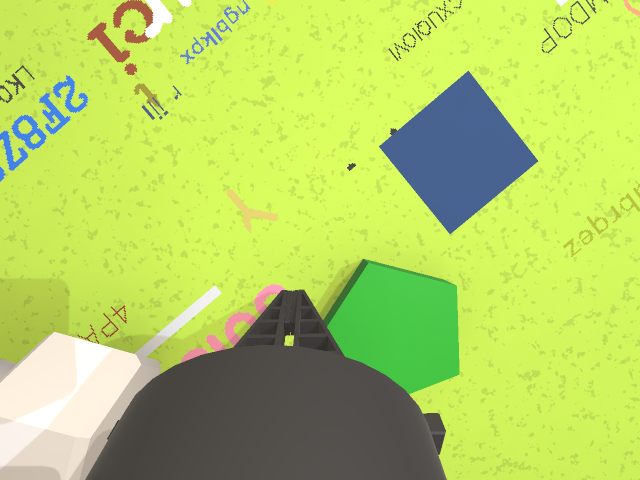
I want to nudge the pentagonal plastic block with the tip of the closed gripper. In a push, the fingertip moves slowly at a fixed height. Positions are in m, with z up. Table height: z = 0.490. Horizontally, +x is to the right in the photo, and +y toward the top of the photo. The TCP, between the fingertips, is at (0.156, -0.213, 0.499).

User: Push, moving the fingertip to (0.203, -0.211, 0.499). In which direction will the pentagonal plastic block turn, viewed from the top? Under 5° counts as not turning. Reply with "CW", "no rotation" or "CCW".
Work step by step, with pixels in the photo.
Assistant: The push goes from (293, 296) to (397, 293).
In the photo, it goes mostly right.
The center of mass is at (391, 328).
The push's line passes above the center of mass.
Pushing right, above the center of mass, turns it clockwise.
Answer: CW

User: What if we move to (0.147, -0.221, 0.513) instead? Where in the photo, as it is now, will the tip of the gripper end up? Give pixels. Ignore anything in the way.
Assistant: (270, 325)
